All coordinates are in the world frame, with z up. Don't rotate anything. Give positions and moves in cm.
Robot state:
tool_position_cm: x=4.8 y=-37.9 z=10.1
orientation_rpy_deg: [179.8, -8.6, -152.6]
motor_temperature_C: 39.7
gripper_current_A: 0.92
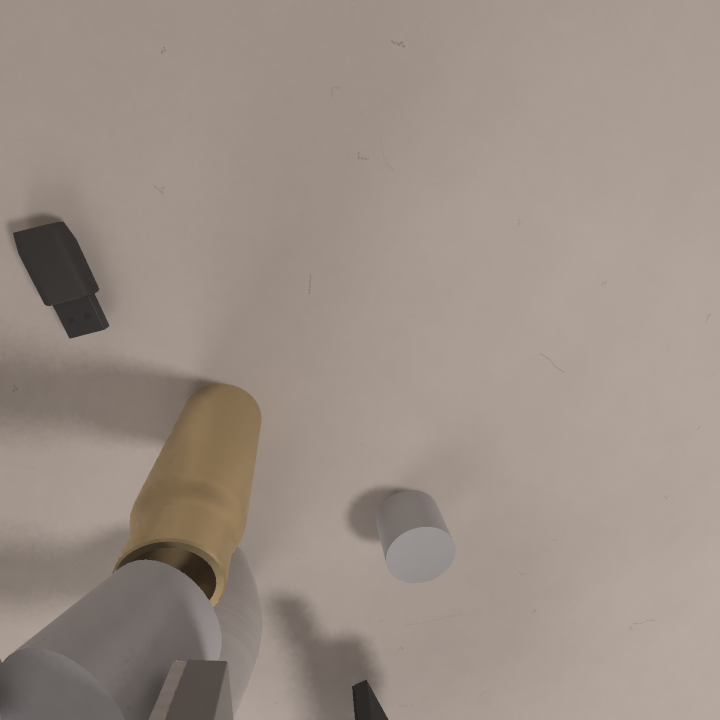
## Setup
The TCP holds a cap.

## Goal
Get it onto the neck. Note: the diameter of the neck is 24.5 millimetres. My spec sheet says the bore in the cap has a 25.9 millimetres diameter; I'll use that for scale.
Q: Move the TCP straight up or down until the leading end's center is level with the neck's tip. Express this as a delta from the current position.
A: x=0.0 y=0.0 z=-0.7
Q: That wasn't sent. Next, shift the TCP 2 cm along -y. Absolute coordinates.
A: x=4.8 y=-39.9 z=10.1
